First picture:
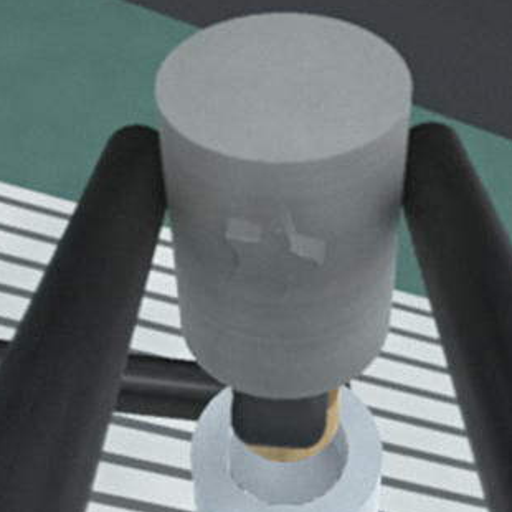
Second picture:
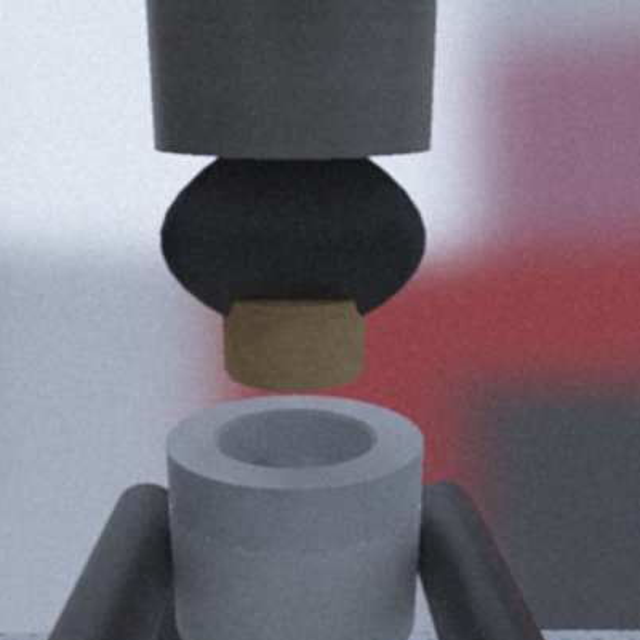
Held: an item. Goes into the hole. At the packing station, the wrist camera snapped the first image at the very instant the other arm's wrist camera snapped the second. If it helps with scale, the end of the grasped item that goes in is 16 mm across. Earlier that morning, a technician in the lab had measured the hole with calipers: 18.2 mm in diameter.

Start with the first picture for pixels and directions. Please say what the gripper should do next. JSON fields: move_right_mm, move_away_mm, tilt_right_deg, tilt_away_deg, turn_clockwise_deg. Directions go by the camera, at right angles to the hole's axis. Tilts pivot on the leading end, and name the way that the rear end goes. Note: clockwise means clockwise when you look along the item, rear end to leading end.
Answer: {"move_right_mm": 0.0, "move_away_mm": 0.0, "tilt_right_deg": 0, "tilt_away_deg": 0, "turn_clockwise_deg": 0}

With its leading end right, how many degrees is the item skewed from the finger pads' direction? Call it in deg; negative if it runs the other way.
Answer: 0.0
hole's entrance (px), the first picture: (286, 447)
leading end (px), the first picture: (286, 416)
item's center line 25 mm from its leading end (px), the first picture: (285, 305)
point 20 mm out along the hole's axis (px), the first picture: (285, 366)
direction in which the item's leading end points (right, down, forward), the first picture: [0.00, 0.81, 0.58]
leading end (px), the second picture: (294, 370)
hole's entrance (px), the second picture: (294, 436)
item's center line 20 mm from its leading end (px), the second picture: (293, 190)
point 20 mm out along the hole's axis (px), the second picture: (293, 265)
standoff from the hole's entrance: 8.0 mm
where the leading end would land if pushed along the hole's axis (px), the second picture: (294, 436)
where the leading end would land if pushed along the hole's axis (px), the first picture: (286, 447)

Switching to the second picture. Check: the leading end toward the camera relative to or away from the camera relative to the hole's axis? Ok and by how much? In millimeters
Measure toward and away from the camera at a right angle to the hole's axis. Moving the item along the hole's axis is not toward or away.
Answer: 0.0 mm
